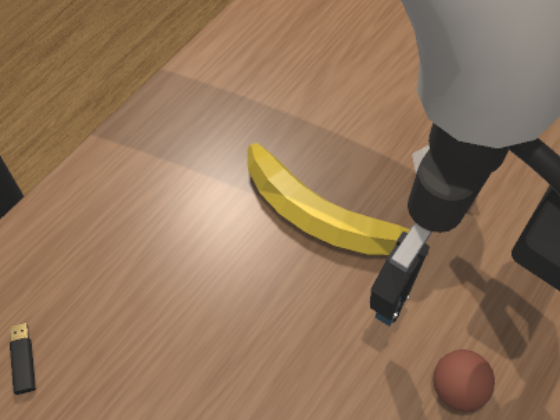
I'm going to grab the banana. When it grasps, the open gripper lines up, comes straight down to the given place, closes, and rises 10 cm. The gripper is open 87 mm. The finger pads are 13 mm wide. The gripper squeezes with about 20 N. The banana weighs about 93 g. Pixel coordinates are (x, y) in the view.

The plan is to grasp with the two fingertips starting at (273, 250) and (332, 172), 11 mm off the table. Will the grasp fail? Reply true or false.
false
